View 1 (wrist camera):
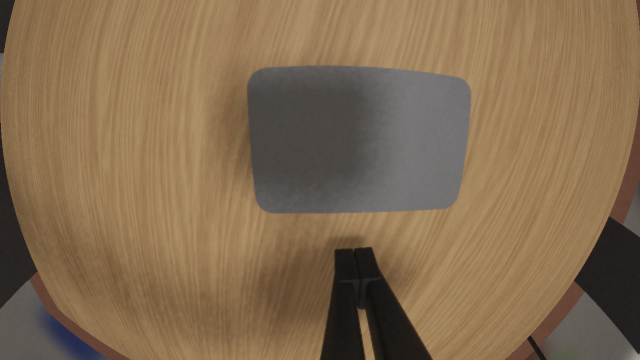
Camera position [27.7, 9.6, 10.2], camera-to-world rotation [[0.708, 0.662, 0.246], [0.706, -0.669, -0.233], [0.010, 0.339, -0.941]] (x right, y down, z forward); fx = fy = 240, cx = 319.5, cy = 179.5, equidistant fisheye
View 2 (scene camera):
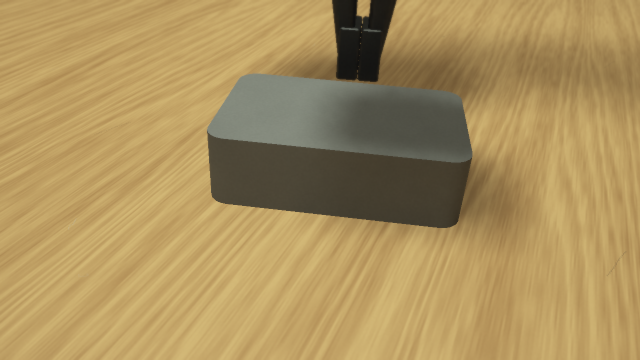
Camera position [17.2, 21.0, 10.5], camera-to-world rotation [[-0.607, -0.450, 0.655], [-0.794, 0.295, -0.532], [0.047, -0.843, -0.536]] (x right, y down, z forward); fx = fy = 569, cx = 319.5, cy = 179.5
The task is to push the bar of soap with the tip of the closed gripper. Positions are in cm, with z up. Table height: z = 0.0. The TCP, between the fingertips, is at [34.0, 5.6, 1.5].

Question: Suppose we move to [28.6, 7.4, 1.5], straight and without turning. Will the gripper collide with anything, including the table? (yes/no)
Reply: yes
